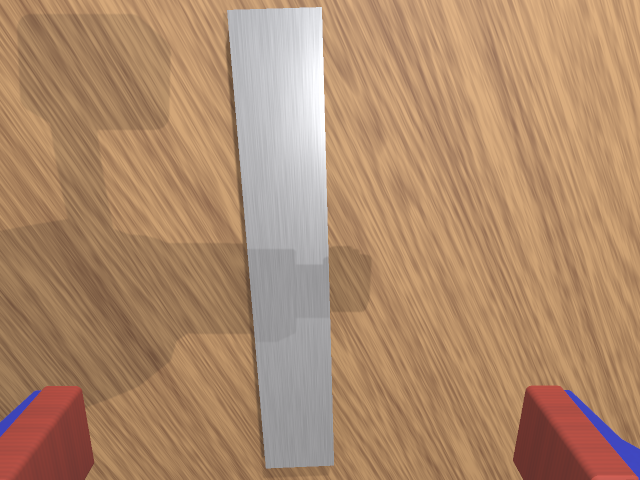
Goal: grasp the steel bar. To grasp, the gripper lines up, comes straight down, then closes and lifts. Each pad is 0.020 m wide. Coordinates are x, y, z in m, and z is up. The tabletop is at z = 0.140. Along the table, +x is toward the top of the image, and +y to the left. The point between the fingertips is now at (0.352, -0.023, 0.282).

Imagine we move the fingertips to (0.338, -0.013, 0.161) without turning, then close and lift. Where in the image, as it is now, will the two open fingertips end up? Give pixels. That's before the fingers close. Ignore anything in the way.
(182, 281) and (388, 282)

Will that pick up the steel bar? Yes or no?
No

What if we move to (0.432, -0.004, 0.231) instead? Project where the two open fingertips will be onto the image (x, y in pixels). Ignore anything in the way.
(59, 73) and (414, 79)

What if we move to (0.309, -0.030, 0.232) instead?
(188, 428) and (462, 427)
